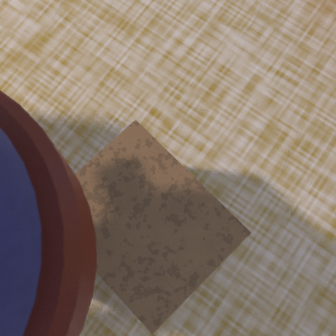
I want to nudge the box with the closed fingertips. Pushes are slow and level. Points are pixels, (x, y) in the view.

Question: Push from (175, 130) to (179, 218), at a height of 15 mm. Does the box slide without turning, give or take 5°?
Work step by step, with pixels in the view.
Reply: In the view, it goes mostly down.
The center of mass is at (144, 228).
The push's line passes right of the center of mass.
Pushing down, right of the center of mass, turns it clockwise.
Answer: No
